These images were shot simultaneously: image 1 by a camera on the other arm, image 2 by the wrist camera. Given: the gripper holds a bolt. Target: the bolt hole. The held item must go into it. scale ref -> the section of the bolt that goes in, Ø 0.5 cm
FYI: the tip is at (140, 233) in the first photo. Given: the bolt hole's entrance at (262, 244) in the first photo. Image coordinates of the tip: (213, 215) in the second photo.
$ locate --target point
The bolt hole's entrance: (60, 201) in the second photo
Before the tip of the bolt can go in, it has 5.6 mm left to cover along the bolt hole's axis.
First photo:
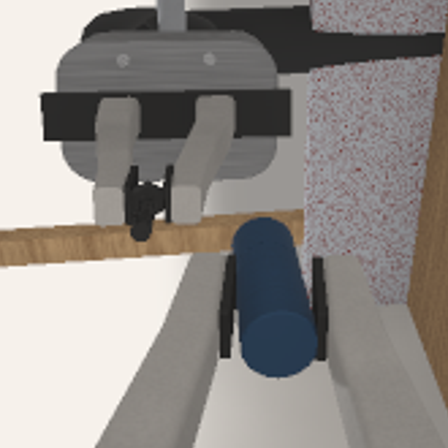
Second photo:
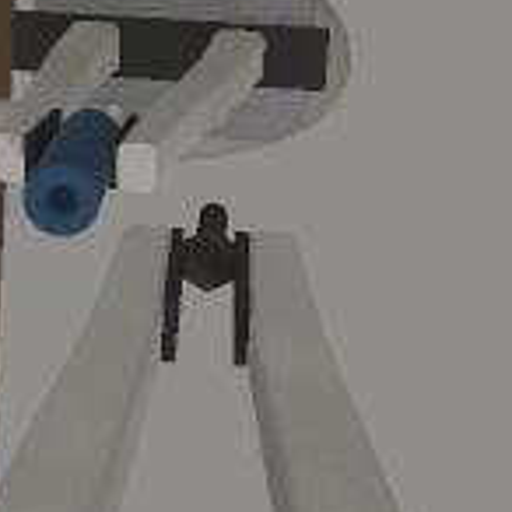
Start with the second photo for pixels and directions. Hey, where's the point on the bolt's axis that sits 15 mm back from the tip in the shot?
(209, 249)
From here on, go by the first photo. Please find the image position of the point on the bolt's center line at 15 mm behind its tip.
(146, 206)
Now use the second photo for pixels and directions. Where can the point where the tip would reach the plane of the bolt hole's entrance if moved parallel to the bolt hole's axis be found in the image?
(214, 204)
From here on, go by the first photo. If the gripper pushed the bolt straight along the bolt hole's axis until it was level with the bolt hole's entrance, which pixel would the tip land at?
(138, 244)
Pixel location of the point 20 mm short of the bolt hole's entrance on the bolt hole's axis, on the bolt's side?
(256, 208)
